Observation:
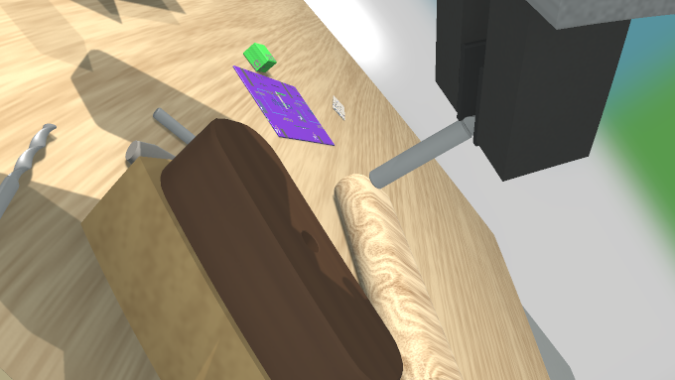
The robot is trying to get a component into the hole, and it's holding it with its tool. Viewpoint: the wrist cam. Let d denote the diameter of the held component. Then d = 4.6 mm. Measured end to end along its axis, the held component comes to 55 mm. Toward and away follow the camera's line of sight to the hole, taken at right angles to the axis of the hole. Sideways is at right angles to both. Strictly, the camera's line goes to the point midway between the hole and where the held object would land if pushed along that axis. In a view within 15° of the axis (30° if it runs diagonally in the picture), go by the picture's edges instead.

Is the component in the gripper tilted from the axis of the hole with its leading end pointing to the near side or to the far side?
Far side
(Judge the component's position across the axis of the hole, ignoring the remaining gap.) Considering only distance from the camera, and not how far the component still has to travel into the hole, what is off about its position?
It is too close to the camera
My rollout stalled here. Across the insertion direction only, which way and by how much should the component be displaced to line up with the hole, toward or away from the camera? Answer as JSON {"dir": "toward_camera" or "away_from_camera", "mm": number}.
{"dir": "away_from_camera", "mm": 1.7}
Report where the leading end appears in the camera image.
(374, 181)
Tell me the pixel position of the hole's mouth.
(310, 241)
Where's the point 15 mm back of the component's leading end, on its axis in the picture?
(429, 148)
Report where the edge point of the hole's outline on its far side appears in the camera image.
(314, 238)
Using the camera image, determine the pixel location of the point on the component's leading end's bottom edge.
(378, 187)
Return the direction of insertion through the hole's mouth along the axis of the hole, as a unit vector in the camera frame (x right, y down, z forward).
[-0.80, 0.54, 0.27]
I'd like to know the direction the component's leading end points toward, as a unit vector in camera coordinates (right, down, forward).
[-0.82, 0.40, 0.40]
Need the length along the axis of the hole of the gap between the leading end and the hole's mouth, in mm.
21.7
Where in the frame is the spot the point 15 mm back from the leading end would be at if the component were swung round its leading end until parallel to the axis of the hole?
(427, 141)
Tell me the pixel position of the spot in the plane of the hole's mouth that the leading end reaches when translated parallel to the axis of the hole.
(302, 235)
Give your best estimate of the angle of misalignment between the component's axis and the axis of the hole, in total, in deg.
11
